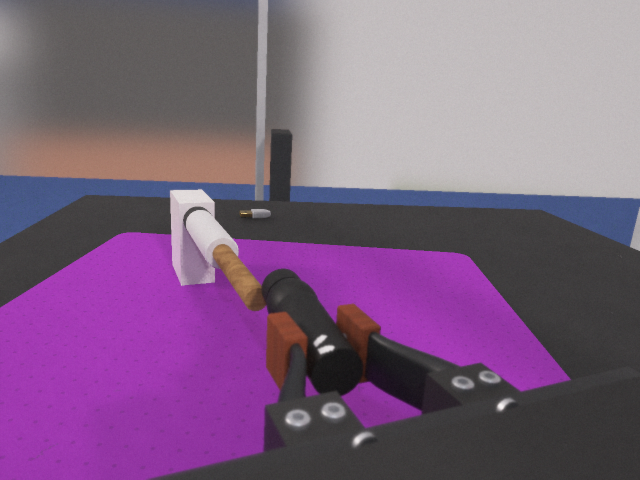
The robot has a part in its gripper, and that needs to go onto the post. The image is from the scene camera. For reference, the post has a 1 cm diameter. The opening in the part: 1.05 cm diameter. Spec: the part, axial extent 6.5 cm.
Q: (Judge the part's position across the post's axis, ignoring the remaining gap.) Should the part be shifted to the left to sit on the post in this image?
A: Yes

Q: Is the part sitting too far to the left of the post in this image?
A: No

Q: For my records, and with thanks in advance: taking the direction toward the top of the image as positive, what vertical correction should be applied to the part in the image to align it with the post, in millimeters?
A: -5.7 mm

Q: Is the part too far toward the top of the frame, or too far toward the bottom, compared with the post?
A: Too far toward the top

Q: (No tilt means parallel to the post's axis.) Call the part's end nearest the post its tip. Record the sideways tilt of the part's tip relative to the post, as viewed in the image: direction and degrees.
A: Right, 5.0°

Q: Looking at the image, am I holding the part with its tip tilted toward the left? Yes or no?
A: No

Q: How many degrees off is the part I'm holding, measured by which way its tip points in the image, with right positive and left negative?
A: 5.0°
